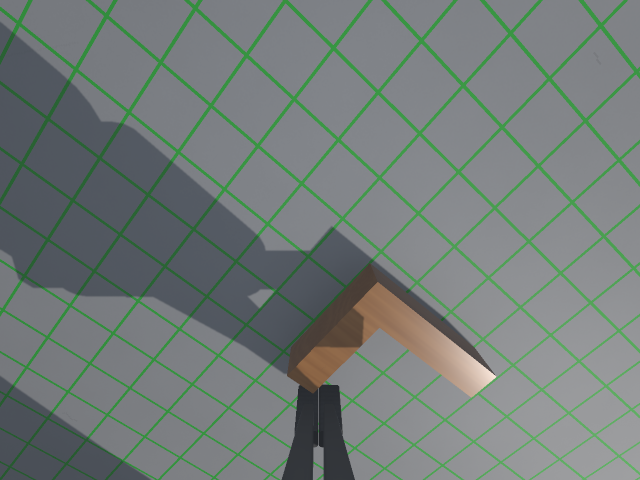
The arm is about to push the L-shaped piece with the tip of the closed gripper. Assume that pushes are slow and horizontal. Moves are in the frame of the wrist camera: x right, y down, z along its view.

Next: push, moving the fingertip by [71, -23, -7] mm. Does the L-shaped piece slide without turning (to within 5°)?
No
